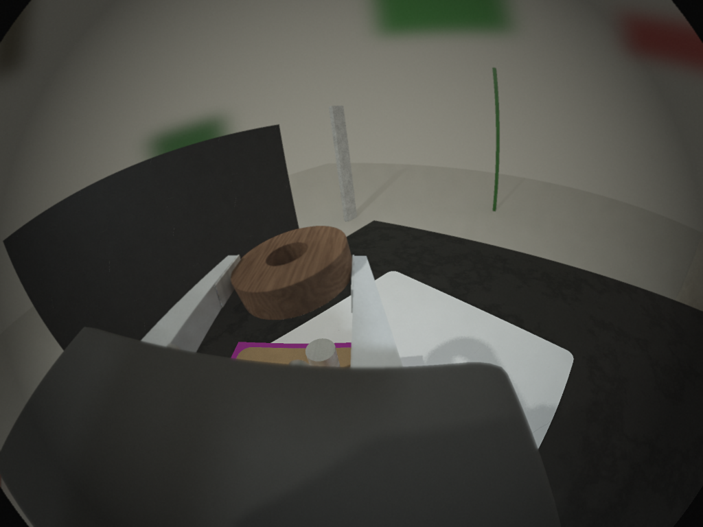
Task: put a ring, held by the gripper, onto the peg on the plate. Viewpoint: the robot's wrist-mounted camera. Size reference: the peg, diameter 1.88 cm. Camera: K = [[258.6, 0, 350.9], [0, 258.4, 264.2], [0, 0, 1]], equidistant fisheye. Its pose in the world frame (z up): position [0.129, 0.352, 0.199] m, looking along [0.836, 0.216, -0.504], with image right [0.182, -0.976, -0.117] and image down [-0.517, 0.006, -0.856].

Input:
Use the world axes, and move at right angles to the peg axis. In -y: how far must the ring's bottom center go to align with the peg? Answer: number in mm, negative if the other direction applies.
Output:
-1.9
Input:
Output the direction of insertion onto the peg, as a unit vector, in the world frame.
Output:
[0.00, 0.00, -1.00]
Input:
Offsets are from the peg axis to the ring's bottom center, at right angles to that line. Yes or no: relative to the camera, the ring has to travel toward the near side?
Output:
No
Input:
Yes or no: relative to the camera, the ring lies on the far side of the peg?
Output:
No
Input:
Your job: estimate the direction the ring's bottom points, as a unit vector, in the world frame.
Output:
[0.03, -0.11, -0.99]
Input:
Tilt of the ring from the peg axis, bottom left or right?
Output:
right
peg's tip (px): x=320, y=349
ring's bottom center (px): x=296, y=279
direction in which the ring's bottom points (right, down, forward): [0.23, 0.83, 0.50]
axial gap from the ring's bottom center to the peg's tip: 56.7 mm
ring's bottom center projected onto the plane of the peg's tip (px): x=320, y=358
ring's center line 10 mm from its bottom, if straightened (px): x=291, y=260
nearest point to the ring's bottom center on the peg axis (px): x=298, y=271
